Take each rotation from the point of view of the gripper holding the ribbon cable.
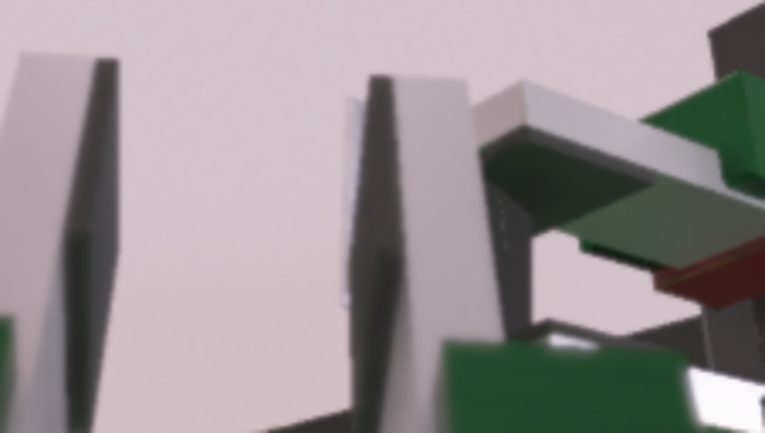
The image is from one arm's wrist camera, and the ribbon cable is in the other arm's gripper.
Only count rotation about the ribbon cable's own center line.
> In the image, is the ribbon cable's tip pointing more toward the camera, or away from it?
Toward

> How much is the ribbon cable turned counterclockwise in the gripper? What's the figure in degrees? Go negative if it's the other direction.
8

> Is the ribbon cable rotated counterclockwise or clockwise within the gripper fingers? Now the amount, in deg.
8° counterclockwise
